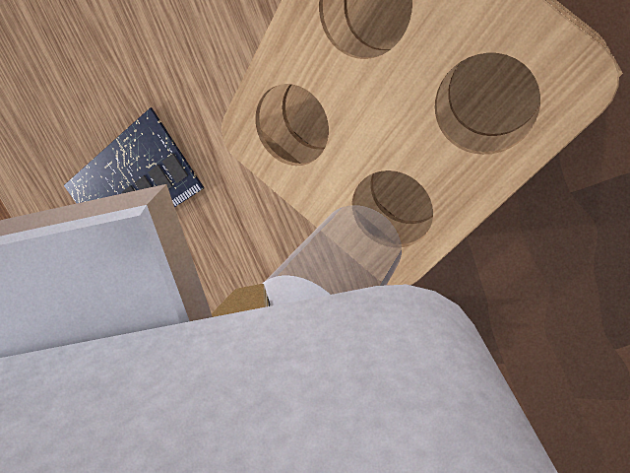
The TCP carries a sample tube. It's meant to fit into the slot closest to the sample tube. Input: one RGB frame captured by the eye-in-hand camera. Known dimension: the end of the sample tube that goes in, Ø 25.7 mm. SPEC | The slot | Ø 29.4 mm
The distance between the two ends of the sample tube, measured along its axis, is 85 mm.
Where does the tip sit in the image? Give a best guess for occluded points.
(361, 243)
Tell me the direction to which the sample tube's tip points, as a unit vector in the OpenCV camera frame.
[0.42, -0.43, 0.79]
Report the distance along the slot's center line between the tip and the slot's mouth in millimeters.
28.3 mm
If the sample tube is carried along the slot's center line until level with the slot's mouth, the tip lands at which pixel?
(388, 207)
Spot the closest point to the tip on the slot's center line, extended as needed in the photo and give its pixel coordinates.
(364, 246)
